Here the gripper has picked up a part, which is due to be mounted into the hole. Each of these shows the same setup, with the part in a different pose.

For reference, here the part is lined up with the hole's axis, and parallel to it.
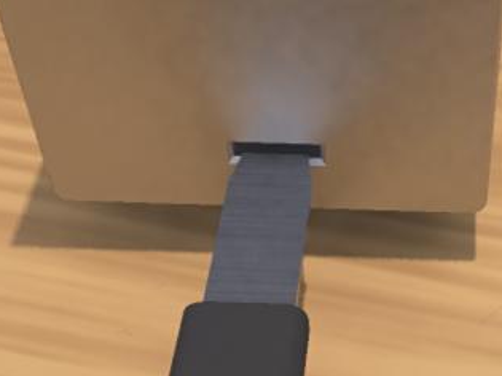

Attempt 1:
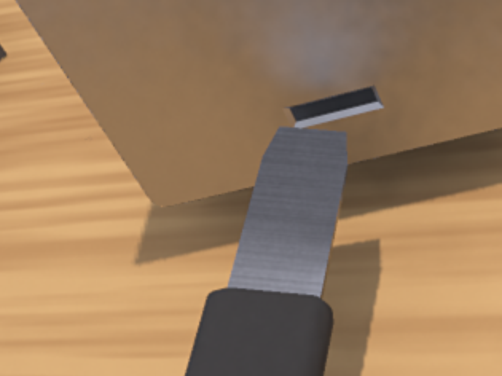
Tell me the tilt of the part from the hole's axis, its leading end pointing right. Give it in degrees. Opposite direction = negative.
4

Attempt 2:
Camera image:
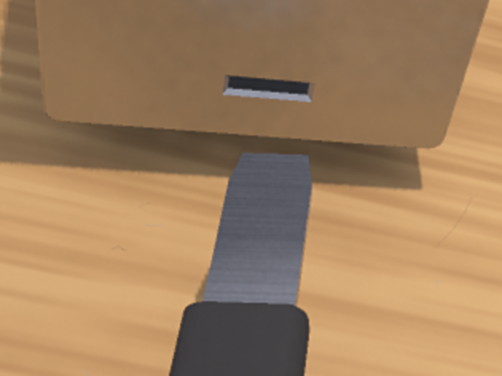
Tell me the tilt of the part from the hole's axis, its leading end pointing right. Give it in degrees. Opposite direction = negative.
9

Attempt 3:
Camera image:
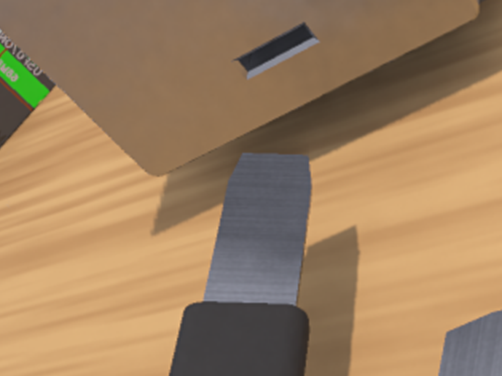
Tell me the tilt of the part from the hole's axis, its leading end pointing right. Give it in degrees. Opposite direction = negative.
0

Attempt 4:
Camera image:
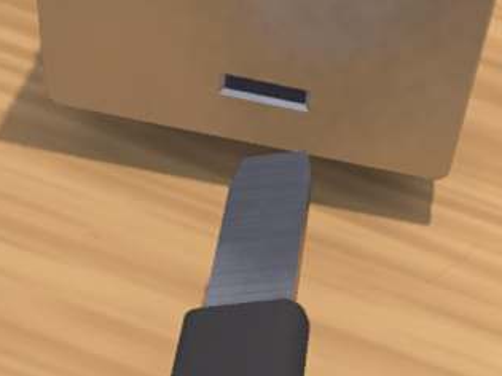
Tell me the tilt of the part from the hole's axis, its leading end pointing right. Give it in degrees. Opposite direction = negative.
-4

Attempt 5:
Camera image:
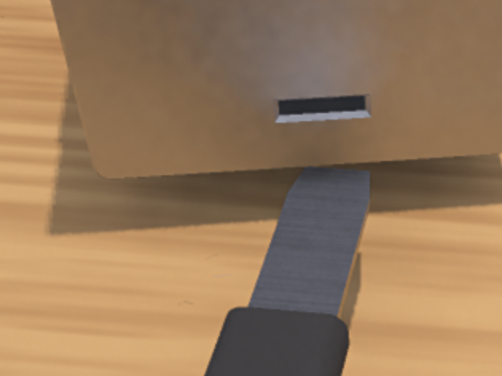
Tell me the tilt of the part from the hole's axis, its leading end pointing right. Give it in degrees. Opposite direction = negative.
16

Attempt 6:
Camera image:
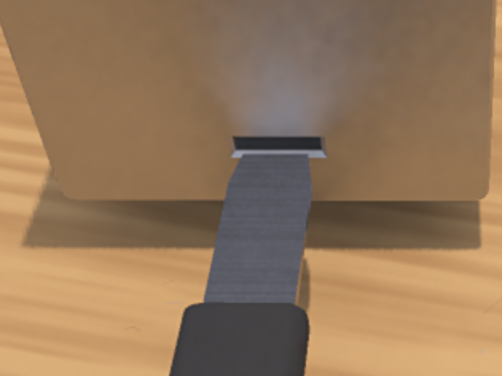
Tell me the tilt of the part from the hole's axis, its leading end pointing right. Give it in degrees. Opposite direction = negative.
0
